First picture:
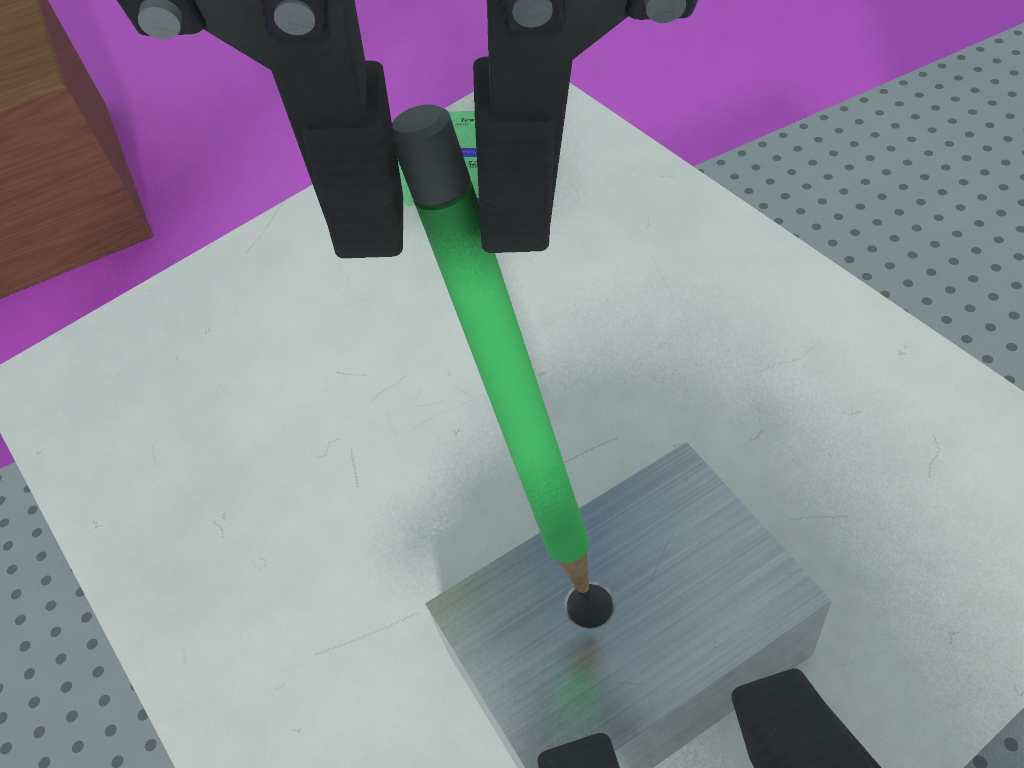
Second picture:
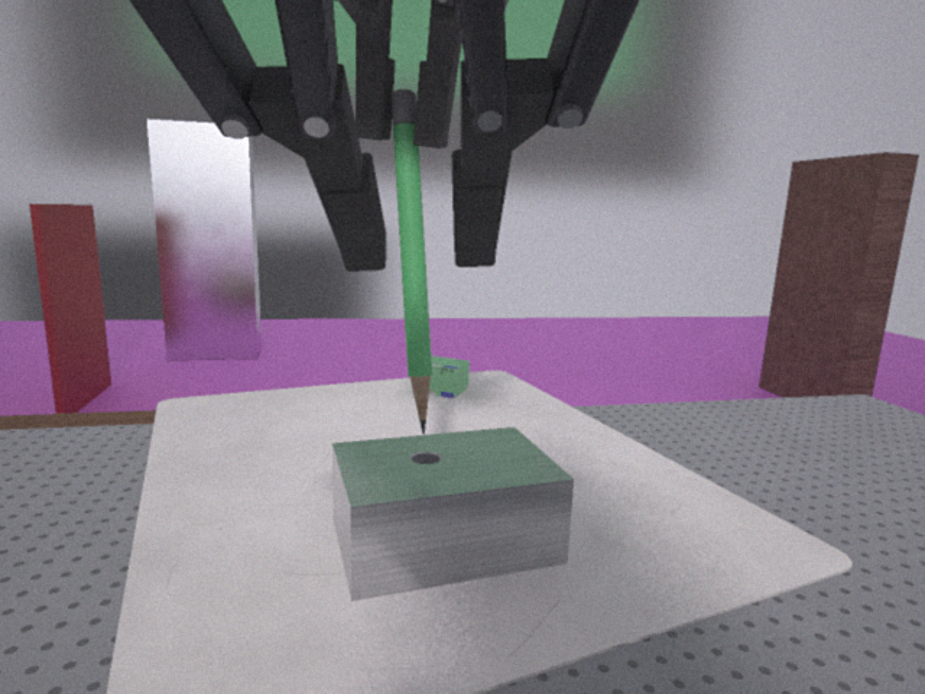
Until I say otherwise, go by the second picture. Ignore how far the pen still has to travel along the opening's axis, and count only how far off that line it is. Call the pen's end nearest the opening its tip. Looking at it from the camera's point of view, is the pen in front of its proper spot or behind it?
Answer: front
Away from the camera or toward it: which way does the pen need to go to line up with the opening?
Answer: away
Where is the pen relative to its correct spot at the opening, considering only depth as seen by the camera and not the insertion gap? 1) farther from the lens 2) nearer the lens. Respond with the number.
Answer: 2
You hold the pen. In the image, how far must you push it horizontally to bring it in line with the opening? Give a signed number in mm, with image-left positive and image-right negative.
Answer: -1.1 mm
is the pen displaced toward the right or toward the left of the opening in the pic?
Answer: toward the left
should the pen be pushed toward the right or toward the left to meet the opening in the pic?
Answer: toward the right
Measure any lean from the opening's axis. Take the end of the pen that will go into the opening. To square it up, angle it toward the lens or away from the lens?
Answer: Away from the lens
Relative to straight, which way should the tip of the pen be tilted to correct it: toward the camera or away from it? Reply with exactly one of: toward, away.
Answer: away
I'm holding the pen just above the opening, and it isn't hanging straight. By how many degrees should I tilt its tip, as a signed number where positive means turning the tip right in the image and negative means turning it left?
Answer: -4°
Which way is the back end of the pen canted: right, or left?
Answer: It's canted left.
